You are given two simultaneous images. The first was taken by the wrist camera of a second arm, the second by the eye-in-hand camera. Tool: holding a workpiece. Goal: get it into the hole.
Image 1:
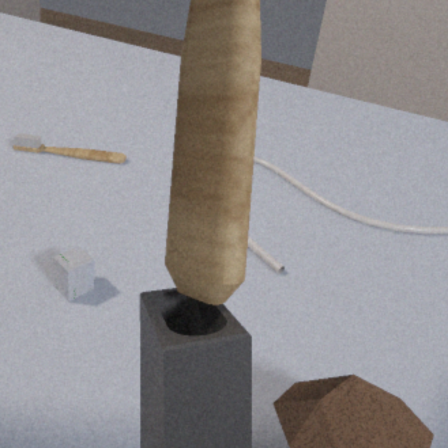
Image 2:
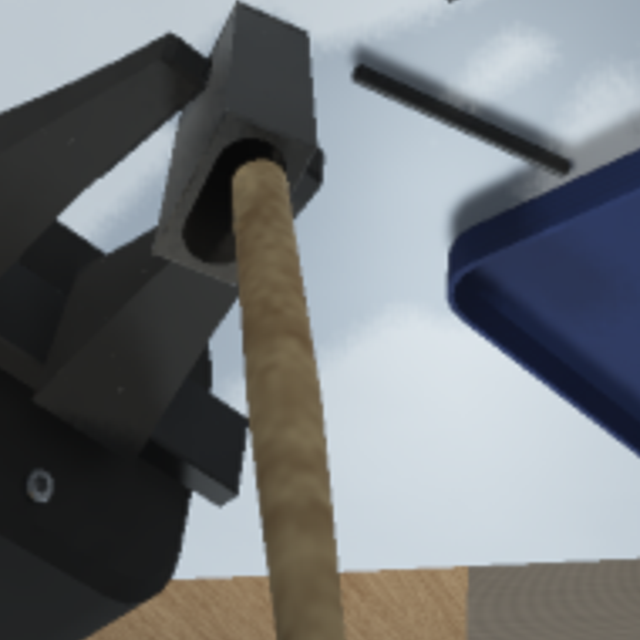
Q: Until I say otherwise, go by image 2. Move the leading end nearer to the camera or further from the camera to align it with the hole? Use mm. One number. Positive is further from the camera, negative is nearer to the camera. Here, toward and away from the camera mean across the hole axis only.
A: 1.0
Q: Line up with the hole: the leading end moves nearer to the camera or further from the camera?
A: further
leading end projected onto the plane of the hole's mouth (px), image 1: (201, 302)
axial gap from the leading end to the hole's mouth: 1.2 mm
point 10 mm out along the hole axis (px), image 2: (230, 248)
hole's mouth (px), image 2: (234, 202)
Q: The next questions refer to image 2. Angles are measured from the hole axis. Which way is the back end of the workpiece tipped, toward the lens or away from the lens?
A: Away from the lens
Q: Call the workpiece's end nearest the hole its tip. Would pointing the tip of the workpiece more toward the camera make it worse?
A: Yes
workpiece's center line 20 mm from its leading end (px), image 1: (210, 173)
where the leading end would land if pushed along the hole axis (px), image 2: (261, 195)
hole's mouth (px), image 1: (189, 309)
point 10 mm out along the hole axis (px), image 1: (189, 246)
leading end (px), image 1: (201, 295)
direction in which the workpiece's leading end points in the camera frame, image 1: [-0.07, 1.00, -0.02]
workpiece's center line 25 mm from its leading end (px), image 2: (277, 339)
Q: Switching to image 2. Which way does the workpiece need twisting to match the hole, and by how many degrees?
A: Clockwise, 30.7°
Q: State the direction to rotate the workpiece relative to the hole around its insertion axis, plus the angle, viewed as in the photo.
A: clockwise, 30.7°
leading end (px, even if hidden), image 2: (260, 200)
